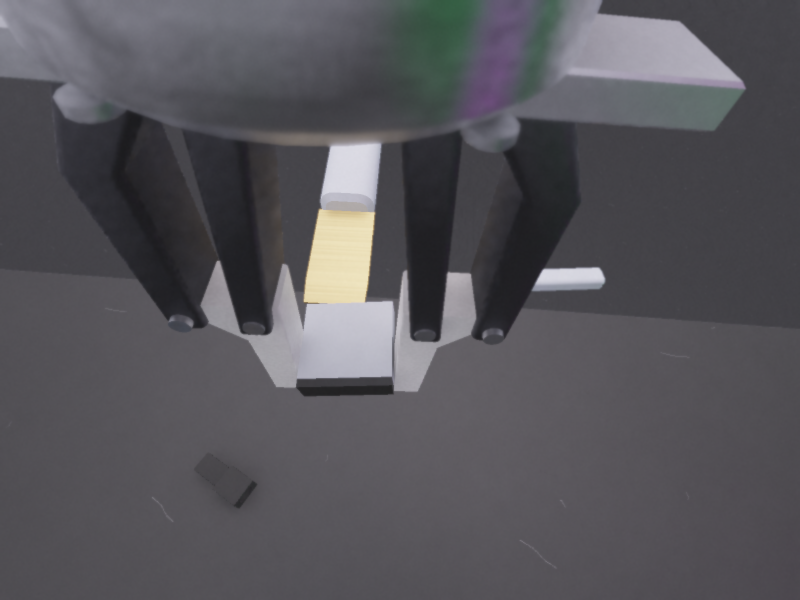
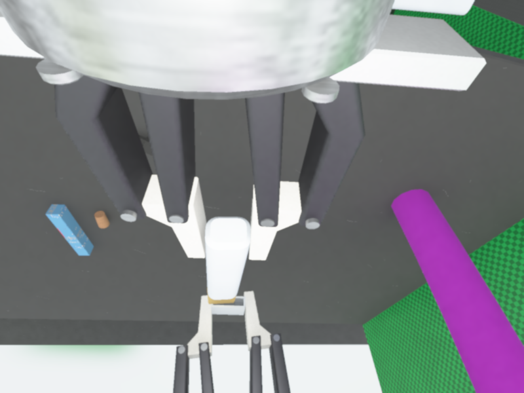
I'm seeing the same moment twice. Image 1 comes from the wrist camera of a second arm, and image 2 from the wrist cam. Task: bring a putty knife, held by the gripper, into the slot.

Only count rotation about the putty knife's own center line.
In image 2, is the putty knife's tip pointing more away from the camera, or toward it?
Away

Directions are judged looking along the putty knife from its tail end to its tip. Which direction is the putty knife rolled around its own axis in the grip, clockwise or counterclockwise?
Counterclockwise
